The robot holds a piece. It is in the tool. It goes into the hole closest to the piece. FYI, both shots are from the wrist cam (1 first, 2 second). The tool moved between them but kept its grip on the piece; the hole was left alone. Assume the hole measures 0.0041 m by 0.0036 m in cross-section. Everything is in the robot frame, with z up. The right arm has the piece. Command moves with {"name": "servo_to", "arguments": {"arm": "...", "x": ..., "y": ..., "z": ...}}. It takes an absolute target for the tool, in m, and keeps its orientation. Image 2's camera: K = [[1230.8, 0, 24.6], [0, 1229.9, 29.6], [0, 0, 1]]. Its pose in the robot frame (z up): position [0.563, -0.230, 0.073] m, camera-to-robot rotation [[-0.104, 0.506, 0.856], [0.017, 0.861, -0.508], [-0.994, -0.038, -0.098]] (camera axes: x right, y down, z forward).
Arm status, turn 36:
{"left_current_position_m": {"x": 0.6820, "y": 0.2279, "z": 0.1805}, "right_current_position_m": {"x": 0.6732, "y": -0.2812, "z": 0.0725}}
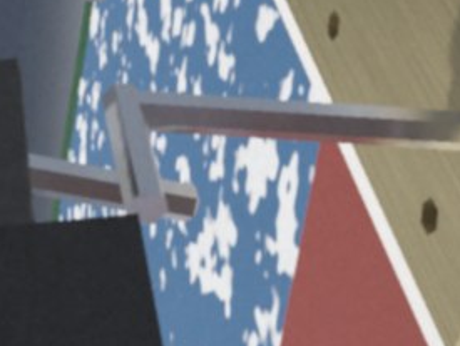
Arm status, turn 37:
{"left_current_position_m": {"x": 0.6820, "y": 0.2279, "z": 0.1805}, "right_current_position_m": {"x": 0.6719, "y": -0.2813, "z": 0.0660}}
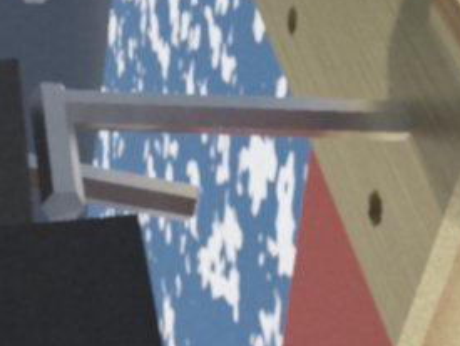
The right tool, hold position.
{"name": "servo_to", "arguments": {"arm": "right", "x": 0.6719, "y": -0.2813, "z": 0.0660}}
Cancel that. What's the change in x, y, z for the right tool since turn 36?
{"x": -0.0013, "y": -0.0001, "z": -0.0065}
